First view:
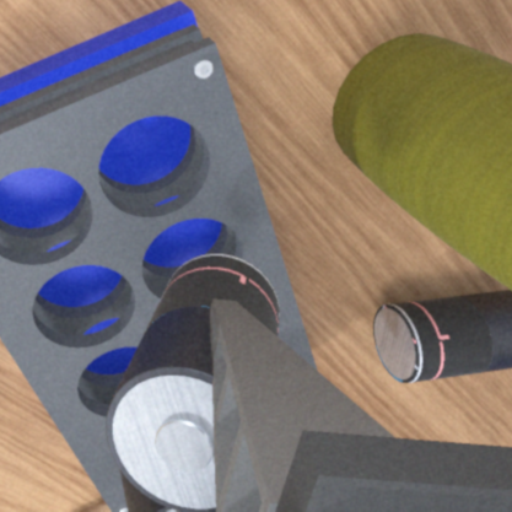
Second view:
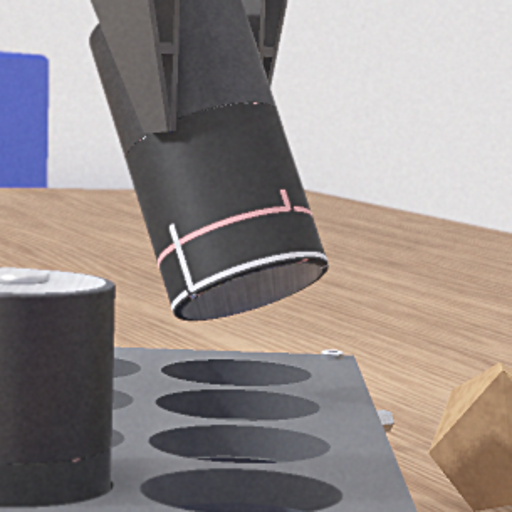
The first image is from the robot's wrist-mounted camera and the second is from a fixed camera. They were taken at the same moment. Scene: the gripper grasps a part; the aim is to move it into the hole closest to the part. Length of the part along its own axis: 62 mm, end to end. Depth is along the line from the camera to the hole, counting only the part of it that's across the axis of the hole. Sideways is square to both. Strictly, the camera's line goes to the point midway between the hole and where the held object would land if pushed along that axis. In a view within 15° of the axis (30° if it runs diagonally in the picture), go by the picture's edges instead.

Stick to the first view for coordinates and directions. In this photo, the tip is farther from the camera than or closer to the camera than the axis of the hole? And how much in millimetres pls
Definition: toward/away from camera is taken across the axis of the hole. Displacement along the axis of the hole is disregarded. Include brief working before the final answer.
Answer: The first view: tip at x=221, y=306, hole at x=192, y=262
The second view: tip at x=252, y=292, hole at x=237, y=404
Let g be the gap along the axis, d the offset away from the first view's camera, and s the offset to the right in the first view
s ≈ 2.1 mm
In the first view it looks 14.6 mm out along the axis: 0.64 g + 0.77 d - 0.01 s = 14.6
In the second view it looks 22.8 mm out along the axis: 0.98 g - 0.19 d + 0.01 s = 22.8
Solving: g = 23.2 mm, d = -0.3 mm
=> closer, 0.3 mm
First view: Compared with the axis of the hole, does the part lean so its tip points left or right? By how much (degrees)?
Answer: right, 18°
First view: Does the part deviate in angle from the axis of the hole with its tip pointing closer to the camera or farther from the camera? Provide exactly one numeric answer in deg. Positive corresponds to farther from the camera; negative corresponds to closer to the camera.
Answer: +23
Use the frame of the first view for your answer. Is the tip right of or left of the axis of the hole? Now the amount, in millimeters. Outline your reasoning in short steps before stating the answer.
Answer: Tip at x=221, y=306, hole at x=192, y=262
Gap along the axis ≈ 23.1 mm
Pushed straight in, it lands at x=198, y=259
Its miss has a component of 6.3 px right
Scale that way ≈ 3.08 px/mm
Offset = 6.3 / 3.08 = 2.0 mm
=> right, 2.0 mm
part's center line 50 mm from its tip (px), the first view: x=193, y=410
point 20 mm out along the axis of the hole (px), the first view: x=211, y=302
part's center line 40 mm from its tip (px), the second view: x=194, y=111
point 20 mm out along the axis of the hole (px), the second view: x=241, y=307
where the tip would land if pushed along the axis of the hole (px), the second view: x=247, y=404
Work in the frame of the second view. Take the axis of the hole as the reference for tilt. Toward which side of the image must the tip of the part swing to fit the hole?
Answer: Left
